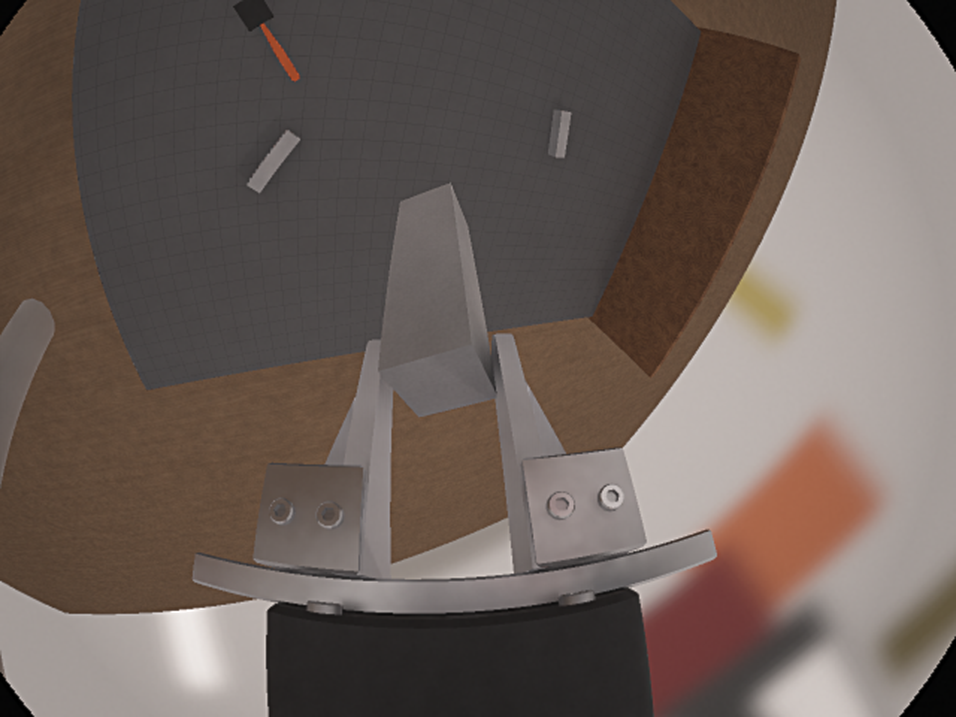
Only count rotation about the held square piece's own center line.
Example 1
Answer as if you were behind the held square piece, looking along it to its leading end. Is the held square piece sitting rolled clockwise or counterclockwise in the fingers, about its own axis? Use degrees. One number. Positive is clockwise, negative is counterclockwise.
-19
